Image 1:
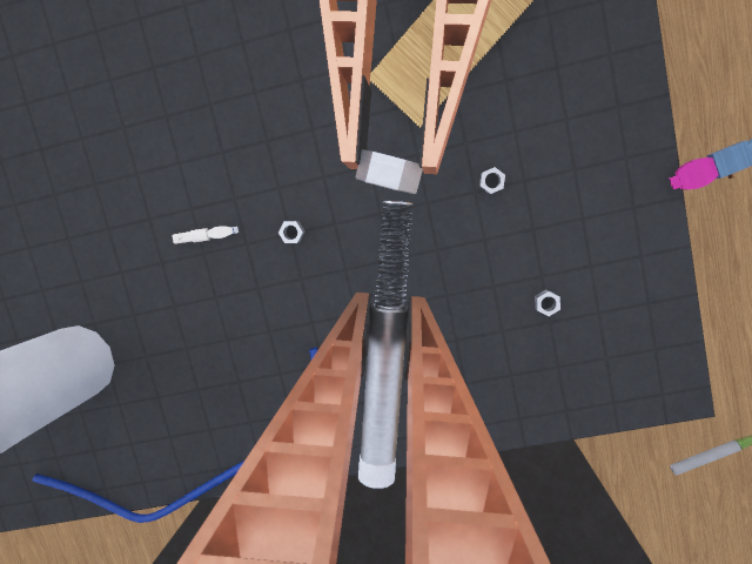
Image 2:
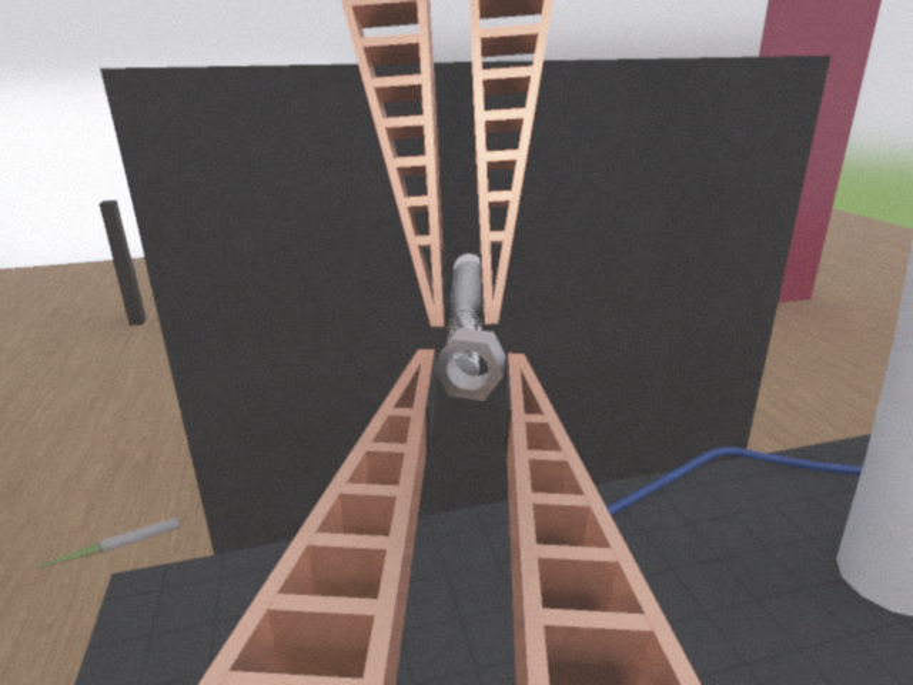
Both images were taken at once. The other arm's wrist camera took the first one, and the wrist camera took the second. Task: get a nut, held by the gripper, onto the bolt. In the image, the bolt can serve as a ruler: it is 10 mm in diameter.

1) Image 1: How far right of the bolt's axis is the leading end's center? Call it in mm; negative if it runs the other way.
-4.0

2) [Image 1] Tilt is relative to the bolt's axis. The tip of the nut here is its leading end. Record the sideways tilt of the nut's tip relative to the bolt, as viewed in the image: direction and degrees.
Left, 10°

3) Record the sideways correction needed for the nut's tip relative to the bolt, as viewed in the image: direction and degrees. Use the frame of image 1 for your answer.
Right, 10°

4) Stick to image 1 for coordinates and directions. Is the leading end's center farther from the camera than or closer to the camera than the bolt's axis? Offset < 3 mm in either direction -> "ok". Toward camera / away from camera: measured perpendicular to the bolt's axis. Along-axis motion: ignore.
closer

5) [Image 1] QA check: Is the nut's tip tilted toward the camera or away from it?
The tip is tilted 4° away from the camera.

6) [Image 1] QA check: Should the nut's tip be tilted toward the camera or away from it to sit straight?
The tip should be tilted 4° toward the camera.

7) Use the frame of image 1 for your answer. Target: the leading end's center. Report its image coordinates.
(385, 186)

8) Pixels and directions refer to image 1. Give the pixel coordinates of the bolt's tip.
(397, 201)

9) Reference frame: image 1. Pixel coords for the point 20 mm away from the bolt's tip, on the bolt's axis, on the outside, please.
(403, 133)

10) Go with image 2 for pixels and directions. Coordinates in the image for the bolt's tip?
(461, 372)

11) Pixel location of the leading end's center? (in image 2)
(474, 357)

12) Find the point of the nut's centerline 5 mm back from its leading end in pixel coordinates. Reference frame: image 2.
(470, 364)

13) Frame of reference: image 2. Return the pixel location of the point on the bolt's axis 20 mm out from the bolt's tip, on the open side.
(458, 410)

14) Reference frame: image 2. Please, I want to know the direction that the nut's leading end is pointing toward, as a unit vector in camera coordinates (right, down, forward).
[0.22, -0.36, 0.90]

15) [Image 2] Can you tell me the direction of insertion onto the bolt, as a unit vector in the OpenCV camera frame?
[0.04, -0.43, 0.90]

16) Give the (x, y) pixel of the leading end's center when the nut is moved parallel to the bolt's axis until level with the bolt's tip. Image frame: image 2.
(474, 350)

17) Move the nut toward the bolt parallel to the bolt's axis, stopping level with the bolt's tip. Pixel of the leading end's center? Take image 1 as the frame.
(384, 200)
